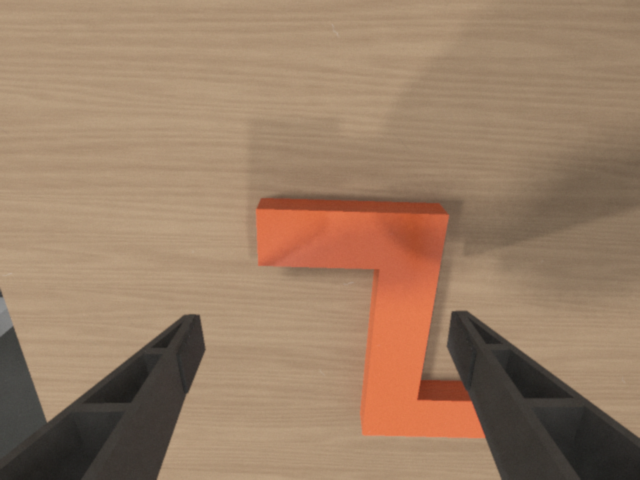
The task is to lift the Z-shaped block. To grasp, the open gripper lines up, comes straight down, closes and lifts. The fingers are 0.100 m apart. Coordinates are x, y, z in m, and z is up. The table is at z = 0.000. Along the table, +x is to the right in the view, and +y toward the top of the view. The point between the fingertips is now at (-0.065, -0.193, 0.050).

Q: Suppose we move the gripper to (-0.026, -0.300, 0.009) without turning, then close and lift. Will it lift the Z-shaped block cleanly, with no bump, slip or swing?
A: No.

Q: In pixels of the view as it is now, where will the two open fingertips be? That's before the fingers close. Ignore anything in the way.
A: (306, 434) and (470, 432)

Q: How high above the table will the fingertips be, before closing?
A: 0.009 m

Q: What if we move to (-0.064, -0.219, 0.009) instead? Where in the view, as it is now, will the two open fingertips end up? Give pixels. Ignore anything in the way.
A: (233, 323) and (422, 321)

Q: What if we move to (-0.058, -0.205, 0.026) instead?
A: (234, 321) and (445, 319)

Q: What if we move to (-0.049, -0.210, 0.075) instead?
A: (235, 411) and (506, 408)

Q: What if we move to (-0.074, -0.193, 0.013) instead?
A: (205, 285) and (408, 282)
